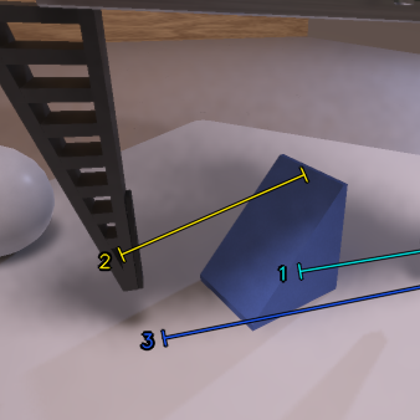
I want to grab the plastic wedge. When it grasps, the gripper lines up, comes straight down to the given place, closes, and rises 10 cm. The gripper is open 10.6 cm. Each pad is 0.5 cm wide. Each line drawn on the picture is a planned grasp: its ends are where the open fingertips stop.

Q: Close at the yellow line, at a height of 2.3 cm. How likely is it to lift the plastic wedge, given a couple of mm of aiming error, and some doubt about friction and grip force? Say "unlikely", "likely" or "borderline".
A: unlikely
